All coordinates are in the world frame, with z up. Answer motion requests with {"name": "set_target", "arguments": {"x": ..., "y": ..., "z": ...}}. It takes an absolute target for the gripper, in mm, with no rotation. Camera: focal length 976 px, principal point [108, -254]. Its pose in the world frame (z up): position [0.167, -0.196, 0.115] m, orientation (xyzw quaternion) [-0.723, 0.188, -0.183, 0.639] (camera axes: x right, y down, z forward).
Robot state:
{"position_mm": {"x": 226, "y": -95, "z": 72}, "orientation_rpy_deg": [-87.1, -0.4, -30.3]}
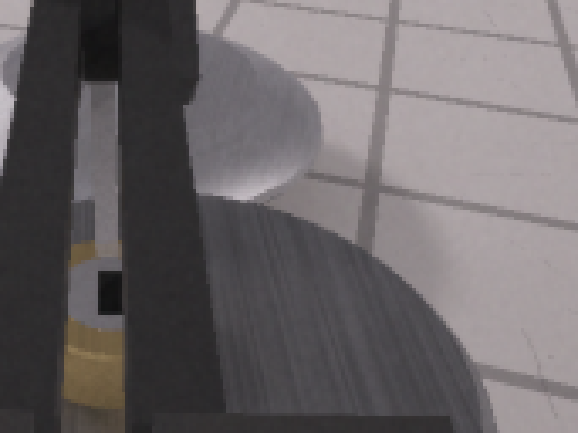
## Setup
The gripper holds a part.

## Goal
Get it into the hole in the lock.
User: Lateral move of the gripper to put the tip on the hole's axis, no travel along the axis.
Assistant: {"name": "set_target", "arguments": {"x": 230, "y": -90, "z": 72}}
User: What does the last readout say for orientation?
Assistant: [-87.1, -0.4, -30.3]
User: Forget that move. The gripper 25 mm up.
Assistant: {"name": "set_target", "arguments": {"x": 226, "y": -95, "z": 97}}
